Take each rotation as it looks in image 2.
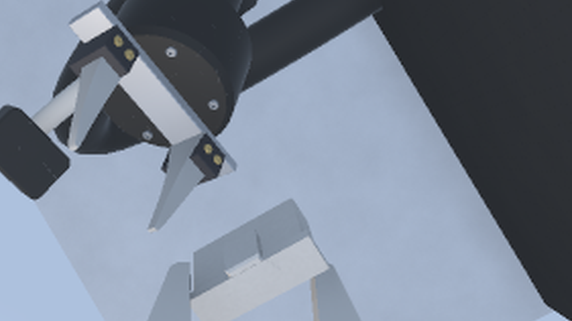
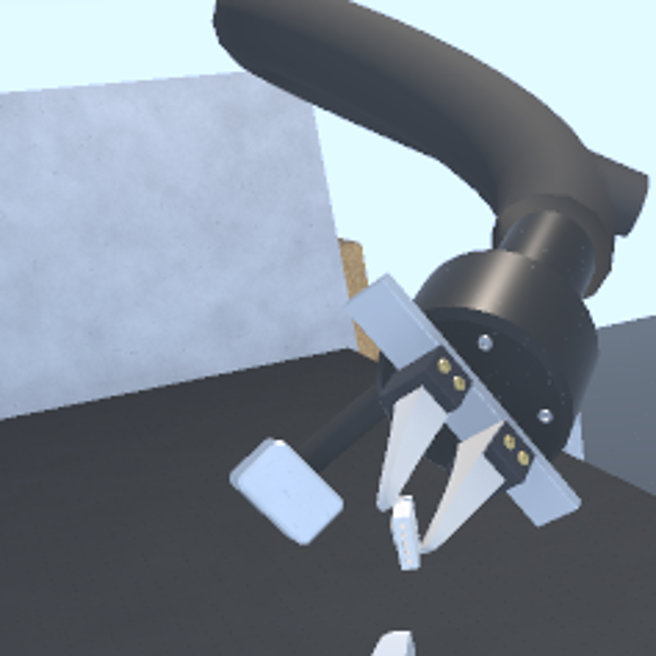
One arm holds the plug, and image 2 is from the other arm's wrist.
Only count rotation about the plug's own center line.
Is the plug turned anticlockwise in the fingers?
no
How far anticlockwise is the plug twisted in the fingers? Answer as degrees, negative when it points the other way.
-32
